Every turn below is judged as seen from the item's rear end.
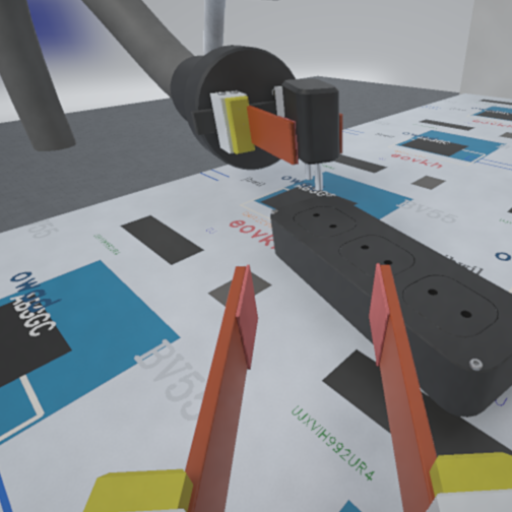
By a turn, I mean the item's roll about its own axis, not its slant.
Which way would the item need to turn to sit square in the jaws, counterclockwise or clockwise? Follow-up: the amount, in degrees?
counterclockwise, 14°

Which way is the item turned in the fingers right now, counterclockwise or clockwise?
clockwise
